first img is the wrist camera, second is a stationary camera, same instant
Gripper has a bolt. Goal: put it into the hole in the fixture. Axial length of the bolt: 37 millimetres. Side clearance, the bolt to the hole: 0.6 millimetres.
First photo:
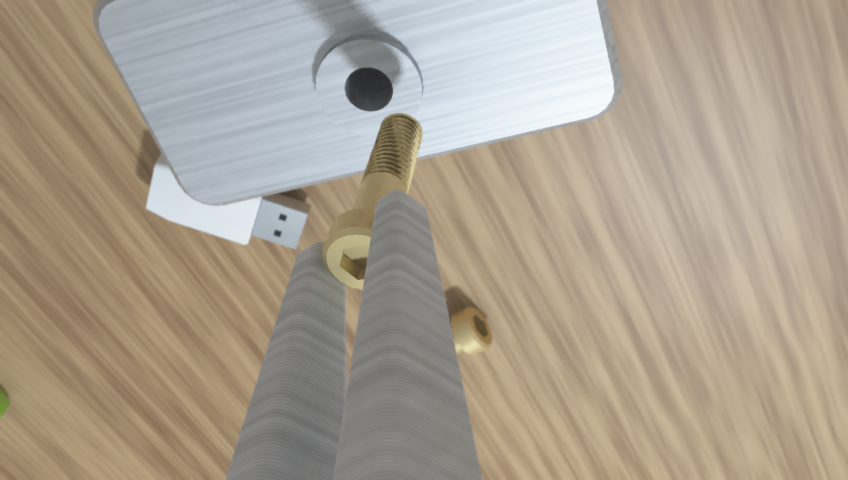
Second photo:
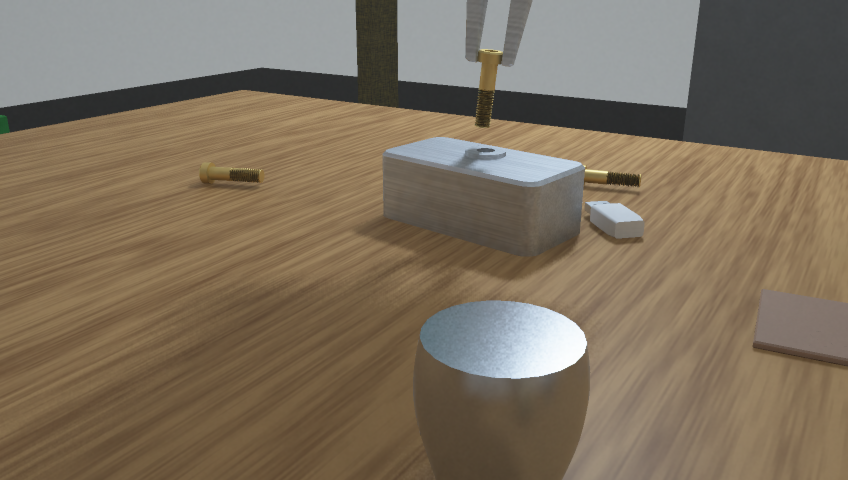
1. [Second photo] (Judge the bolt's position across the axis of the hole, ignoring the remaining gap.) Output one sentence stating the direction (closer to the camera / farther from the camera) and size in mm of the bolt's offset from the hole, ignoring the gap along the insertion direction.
The bolt is 7 mm farther from the camera.
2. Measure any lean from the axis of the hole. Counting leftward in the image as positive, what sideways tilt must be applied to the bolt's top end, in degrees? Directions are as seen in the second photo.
5°
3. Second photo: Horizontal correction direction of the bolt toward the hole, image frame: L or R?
R
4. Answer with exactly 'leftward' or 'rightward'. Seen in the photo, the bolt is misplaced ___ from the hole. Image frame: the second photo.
leftward
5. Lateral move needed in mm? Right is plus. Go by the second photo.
2 mm
